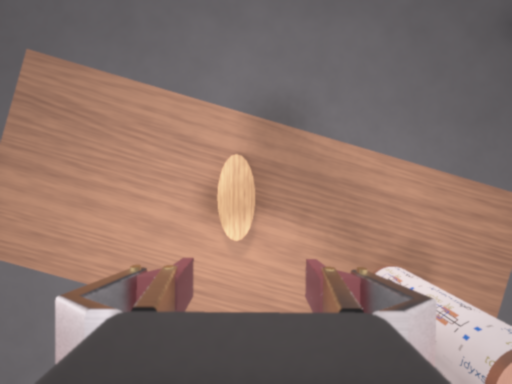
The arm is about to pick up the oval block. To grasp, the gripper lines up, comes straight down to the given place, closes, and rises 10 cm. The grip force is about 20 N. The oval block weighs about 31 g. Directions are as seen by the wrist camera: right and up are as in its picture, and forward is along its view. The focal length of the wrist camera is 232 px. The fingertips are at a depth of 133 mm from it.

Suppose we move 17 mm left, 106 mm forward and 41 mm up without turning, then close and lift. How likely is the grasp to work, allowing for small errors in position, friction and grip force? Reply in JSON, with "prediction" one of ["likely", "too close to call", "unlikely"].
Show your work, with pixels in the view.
Open fingertips: (205, 199) and (267, 200)
Their height above the table: 11 mm
Way in: clear.
The fingers overlap it by 10 mm from their tips.
Width at the pads: 36 mm
Once gripped, the pads press on it head-on.
Weight: about 31 g
Center of mass: (237, 197), 3 mm horizontally from the middle of where it's gripped
The pads can hold that.
Answer: {"prediction": "likely"}

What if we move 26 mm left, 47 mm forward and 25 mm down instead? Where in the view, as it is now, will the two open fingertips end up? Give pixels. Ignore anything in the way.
(176, 288) and (259, 288)

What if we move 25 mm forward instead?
(202, 263) and (297, 264)
